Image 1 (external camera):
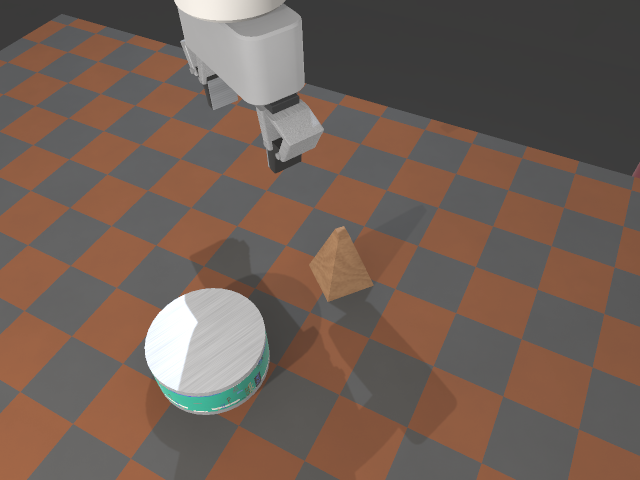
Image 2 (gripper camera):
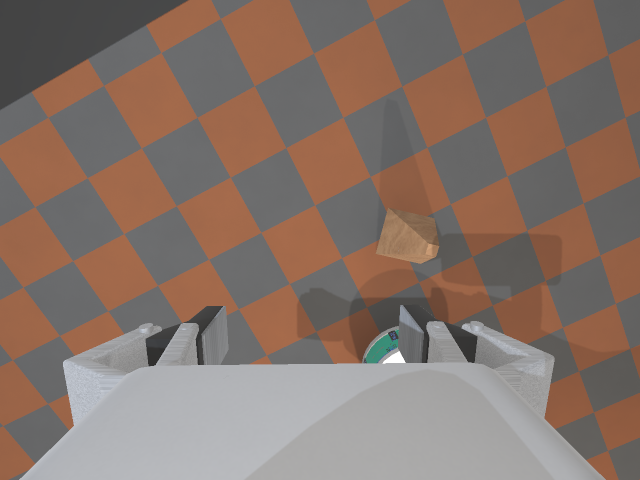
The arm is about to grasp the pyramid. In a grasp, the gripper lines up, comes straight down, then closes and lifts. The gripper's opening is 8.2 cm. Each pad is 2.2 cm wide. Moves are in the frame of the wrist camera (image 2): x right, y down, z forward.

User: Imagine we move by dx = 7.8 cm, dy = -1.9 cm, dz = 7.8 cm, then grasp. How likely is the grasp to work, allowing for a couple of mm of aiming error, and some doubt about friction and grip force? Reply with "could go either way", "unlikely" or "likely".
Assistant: could go either way

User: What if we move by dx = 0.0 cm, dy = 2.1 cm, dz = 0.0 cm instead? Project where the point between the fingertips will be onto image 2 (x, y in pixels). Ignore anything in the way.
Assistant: (313, 370)

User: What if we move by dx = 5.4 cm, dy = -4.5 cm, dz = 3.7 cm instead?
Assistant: (402, 234)

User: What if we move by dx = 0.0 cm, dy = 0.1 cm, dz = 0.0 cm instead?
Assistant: (313, 328)
